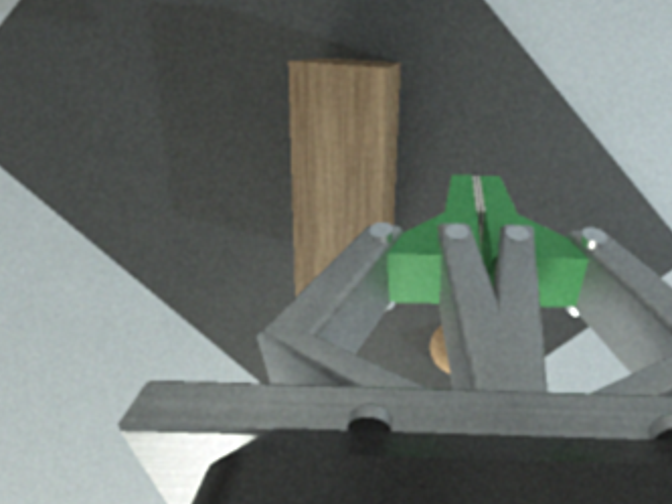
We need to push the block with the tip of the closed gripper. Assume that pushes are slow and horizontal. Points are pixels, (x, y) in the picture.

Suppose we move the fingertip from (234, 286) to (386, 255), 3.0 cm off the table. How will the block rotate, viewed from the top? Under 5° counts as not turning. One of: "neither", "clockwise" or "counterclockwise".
counterclockwise
